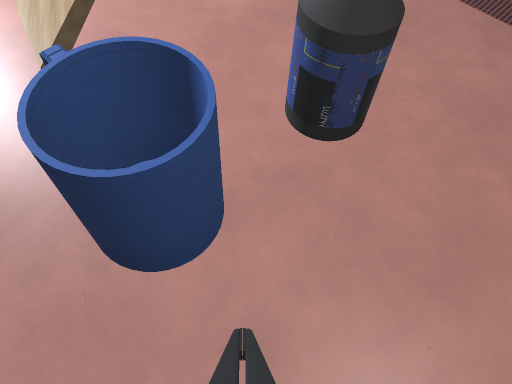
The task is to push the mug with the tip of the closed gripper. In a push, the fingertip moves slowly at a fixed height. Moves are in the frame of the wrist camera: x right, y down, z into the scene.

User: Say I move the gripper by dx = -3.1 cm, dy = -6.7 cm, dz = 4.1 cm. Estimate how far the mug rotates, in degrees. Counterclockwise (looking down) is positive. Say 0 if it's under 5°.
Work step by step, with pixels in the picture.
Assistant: The push goes from (242, 332) to (190, 188).
In the picture, it goes mostly up.
The center of mass is at (139, 166).
The push's line passes right of the center of mass.
Pushing up, right of the center of mass, turns it counterclockwise.
Answer: 11

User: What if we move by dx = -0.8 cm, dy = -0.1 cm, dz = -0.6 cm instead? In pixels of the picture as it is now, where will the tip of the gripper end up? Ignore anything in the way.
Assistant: (223, 335)

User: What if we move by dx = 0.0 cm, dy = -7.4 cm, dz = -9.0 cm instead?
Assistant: (230, 155)

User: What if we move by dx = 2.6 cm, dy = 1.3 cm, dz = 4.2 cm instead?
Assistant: (291, 328)

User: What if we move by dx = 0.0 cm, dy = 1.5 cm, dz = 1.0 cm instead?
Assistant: (243, 357)

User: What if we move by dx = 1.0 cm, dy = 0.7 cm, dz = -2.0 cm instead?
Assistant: (266, 366)

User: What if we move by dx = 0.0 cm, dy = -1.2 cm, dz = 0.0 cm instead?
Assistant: (242, 305)
